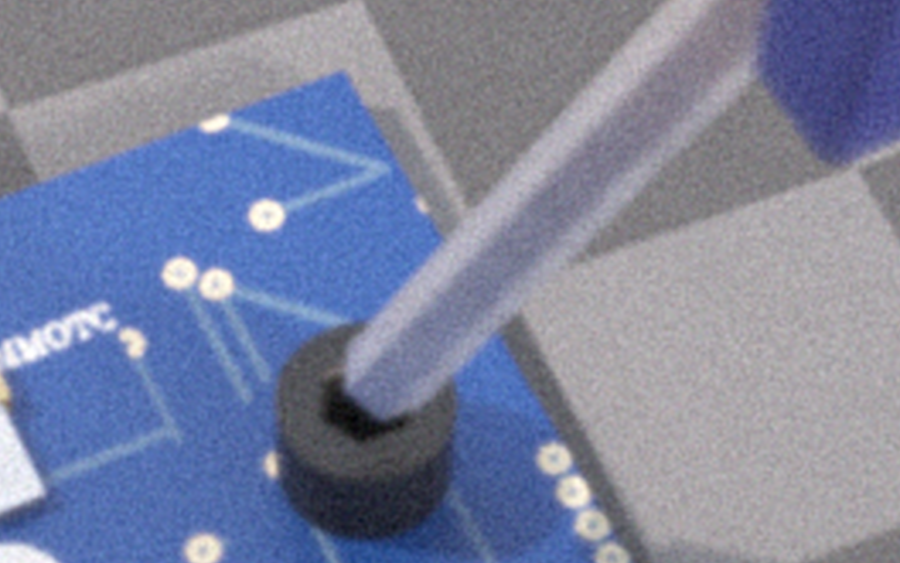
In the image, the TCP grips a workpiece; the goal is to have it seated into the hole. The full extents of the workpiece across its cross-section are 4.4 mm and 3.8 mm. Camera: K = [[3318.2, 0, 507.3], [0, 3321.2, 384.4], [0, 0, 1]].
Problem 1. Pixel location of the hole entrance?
[366, 399]

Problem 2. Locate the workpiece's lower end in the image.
[382, 379]

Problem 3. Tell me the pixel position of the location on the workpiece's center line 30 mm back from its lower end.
[651, 101]

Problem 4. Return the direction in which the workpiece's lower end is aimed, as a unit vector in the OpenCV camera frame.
[-0.38, 0.36, 0.85]

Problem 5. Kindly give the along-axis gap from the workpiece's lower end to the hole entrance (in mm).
5.3 mm

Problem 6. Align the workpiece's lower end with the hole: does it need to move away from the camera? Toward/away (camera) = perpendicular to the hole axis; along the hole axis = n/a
yes

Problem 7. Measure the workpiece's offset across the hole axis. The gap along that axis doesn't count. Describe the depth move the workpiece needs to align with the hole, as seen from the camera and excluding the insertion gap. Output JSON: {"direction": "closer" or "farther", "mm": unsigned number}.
{"direction": "farther", "mm": 2.0}

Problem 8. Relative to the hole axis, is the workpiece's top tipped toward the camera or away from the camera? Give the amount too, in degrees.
toward, 7.6 degrees

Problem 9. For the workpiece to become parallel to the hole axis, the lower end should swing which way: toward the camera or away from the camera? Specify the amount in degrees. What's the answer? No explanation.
toward, 7.6 degrees

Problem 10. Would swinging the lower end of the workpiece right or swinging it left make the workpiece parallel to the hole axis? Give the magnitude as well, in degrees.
right, 19.6 degrees

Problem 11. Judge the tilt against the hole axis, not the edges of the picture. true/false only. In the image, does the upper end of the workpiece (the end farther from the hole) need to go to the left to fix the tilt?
true
